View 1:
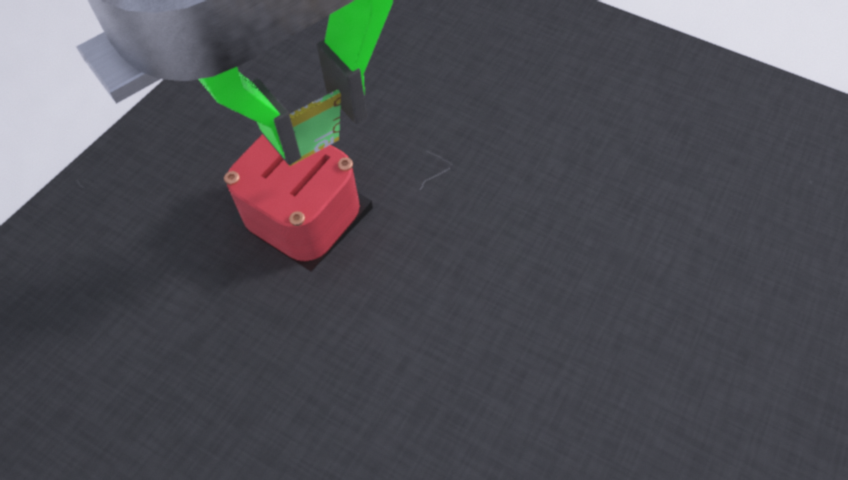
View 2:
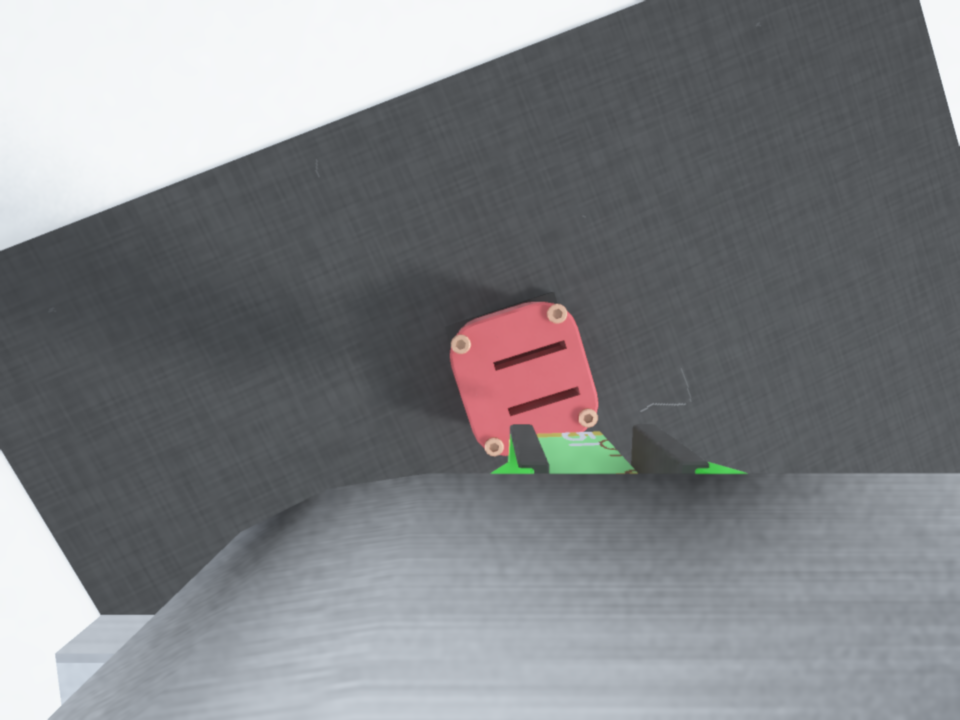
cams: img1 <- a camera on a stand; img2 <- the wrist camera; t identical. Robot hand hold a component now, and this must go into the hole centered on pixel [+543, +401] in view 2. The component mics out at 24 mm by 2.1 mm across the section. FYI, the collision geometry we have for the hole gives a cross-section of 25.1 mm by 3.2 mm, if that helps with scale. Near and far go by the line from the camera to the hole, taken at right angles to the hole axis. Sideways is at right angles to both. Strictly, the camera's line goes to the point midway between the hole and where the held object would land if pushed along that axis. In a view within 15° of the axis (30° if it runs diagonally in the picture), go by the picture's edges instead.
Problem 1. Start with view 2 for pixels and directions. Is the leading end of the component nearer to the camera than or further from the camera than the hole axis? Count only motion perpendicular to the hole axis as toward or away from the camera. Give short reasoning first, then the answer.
View 2: leading end at [559, 436], hole at [543, 401]
View 1: leading end at [313, 151], hole at [310, 174]
Let g be the gap along the axis, d the offset away from view 2's camera, and s the offset to the right in view 2
s ≈ -1.4 mm
In view 2 it looks 11.0 mm out along the axis: 0.25 g + 0.97 d + 0.02 s = 11.0
In view 1 it looks 8.9 mm out along the axis: 0.58 g - 0.5 d + 0.65 s = 8.9
Solving: g = 21.9 mm, d = 5.7 mm
Final answer: further
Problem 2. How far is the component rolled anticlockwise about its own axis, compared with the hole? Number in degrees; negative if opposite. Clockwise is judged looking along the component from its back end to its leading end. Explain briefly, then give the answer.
Across its leading end, its midline runs from [519, 437] to [599, 434]
Matched to the hole, that would run from [521, 448] to [598, 423]
So it's rolled about 18° clockwise
Final answer: -18
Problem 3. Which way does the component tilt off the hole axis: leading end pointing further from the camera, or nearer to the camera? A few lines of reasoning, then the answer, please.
Leading end at [559, 436]
20 mm back along its center line: [581, 467]
If it were straight, that would be at [573, 458]
The difference has a component of 11.6 px further from the camera
At about 3.82 px/mm, that's 11.6 / 3.82 = 3.0 mm
Its back end leans asin(3.0 / 20) = 9° that way, so its leading end points nearer to the camera
Final answer: nearer
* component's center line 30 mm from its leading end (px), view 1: [313, 107]
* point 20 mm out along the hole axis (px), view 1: [302, 148]
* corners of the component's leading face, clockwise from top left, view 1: [286, 163], [335, 136], [338, 140], [289, 166]
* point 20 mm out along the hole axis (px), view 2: [553, 415]
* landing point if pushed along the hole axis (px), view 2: [548, 417]
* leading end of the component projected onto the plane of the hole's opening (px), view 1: [320, 181]
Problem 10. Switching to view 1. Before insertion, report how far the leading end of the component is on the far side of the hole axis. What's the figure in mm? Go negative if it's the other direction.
-4.5
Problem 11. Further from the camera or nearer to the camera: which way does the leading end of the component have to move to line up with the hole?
further
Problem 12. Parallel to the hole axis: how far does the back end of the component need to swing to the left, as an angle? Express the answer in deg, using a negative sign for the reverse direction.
+8
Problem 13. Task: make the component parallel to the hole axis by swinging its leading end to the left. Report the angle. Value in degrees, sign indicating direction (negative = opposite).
-8
